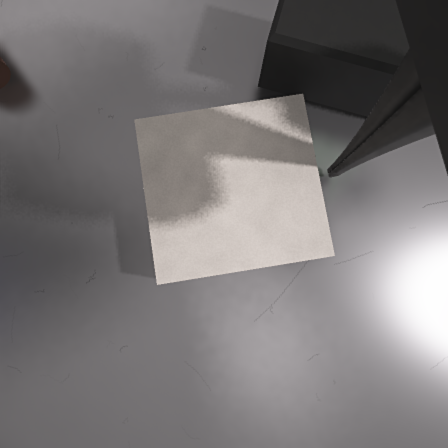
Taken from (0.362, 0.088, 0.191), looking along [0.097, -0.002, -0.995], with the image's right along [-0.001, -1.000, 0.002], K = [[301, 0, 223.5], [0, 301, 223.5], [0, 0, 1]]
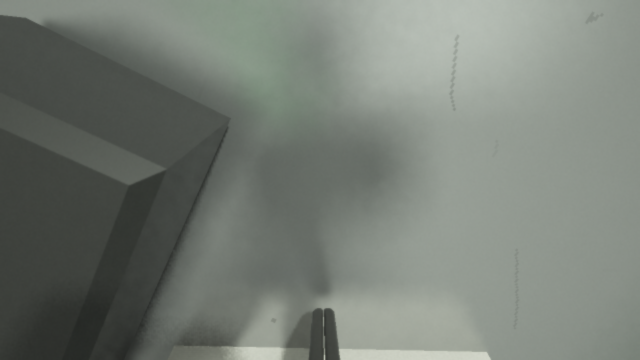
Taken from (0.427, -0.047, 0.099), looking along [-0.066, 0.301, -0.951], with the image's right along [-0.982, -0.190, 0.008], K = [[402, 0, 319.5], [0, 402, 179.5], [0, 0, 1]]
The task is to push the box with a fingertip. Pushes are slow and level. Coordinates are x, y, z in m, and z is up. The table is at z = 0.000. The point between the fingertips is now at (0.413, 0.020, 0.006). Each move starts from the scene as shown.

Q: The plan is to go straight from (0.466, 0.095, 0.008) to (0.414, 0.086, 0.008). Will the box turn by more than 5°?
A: No.

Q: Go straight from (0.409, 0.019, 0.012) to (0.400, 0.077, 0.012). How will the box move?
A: It slides along with almost no turn.

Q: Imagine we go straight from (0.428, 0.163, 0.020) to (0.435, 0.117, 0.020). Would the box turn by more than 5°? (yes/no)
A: yes

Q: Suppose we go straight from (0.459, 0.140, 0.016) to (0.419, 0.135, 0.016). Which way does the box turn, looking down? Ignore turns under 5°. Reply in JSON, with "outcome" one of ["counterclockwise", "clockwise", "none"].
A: {"outcome": "counterclockwise"}

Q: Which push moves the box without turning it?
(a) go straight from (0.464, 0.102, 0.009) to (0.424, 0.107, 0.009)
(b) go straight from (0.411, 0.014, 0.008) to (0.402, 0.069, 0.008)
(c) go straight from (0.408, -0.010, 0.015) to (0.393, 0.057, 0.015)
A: (b)

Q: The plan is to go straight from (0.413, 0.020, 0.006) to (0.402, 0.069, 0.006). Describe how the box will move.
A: It slides along with almost no turn.

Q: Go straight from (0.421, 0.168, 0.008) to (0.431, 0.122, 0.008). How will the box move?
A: It slides, and turns clockwise by about 10° (seen from above).

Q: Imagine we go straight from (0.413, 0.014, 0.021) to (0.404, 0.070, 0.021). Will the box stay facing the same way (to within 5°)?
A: Yes.

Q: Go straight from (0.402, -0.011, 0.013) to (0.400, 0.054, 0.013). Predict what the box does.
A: It slides along with almost no turn.

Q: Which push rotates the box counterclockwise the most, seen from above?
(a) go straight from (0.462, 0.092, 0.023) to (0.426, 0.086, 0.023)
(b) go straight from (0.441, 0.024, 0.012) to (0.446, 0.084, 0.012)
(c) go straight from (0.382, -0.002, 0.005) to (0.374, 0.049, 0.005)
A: (b)
